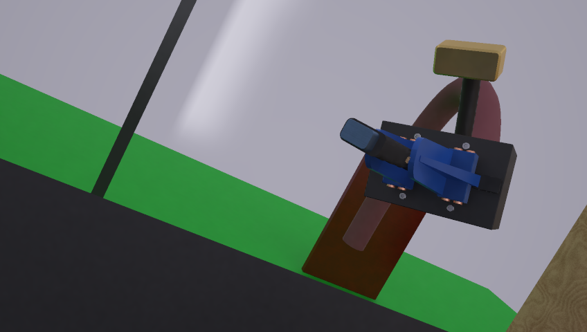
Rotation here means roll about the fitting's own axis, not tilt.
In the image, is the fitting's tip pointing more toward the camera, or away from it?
toward
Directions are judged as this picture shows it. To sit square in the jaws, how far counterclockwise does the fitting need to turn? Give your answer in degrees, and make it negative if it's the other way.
16
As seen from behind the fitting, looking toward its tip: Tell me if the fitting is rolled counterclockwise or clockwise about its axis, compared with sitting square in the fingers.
counterclockwise
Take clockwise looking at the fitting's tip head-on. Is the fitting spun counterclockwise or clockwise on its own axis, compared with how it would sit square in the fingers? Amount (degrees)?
clockwise, 16 degrees
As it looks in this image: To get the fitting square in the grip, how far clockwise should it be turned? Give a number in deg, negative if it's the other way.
-16
